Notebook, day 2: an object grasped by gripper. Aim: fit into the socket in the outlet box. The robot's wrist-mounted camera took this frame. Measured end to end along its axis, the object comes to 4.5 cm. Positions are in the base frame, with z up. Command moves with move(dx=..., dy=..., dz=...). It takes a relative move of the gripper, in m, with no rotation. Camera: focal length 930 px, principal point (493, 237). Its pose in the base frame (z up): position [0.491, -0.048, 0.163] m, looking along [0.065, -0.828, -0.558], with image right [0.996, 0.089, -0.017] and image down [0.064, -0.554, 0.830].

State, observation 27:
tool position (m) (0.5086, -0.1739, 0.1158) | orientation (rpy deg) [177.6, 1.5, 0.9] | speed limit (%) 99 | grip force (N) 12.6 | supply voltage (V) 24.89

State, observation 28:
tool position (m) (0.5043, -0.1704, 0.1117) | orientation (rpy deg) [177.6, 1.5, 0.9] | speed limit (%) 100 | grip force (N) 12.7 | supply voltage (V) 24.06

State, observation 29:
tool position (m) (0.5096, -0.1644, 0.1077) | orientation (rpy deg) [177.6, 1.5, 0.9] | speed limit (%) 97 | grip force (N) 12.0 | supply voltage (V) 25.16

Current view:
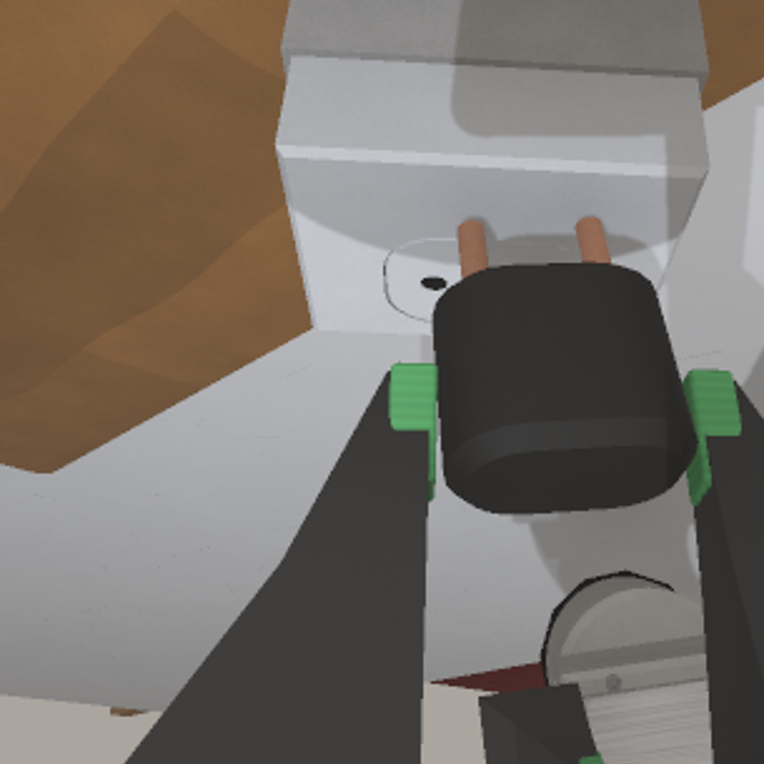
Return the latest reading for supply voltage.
25.16 V

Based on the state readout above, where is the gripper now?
(0.5096, -0.1644, 0.1077)
